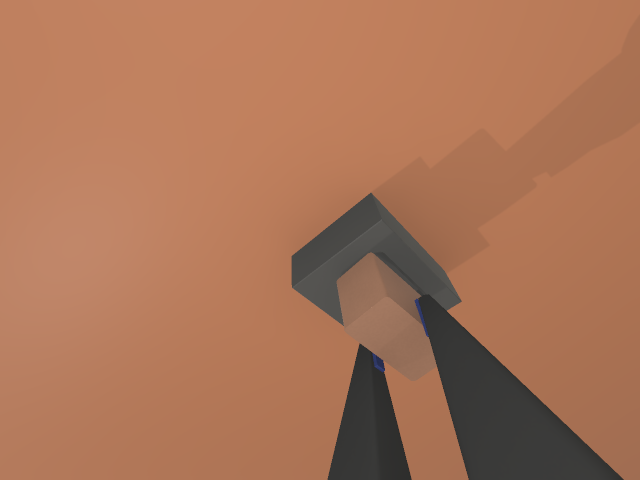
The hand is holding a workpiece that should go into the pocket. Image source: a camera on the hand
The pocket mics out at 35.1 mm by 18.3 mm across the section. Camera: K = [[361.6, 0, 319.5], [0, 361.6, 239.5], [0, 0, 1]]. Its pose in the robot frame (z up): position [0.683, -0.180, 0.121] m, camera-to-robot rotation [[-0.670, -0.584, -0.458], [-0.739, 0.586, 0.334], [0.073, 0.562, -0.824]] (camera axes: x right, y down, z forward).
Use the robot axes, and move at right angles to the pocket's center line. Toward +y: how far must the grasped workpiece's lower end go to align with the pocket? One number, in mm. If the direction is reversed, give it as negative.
0.1

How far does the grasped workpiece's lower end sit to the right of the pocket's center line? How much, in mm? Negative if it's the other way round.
-1.3

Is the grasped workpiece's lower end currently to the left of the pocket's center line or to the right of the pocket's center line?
Left

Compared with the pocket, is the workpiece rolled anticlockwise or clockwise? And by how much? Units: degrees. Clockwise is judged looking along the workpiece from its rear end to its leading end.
3° anticlockwise

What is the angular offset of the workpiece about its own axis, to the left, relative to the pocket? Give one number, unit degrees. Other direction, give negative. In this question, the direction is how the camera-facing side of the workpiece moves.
3

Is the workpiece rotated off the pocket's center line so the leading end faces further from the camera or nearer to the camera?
Further

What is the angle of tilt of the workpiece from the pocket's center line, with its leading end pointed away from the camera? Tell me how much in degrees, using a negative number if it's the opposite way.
6

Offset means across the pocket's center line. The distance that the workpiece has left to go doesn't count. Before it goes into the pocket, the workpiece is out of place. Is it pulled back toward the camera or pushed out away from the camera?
Pulled back

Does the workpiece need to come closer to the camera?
No.

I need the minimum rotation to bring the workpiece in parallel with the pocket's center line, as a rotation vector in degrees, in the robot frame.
[-3, -5, 0]

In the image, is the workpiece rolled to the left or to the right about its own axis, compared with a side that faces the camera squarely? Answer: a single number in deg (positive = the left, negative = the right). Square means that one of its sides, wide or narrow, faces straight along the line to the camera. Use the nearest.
25

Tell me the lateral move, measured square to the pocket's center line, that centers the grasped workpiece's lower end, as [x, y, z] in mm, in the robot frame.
[-3.5, 0.1, 0.0]
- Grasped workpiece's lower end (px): (383, 293)
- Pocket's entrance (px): (387, 292)
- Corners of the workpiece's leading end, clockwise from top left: (334, 282), (370, 251), (430, 304), (395, 330)
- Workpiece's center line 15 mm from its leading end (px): (393, 320)
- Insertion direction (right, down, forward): [-0.07, -0.56, 0.82]
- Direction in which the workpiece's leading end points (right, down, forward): [-0.06, -0.47, 0.88]
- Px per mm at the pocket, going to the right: 2.6
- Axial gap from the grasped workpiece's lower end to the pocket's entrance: 3.3 mm
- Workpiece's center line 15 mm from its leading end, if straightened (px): (393, 323)
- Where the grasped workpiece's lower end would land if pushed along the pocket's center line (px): (381, 287)
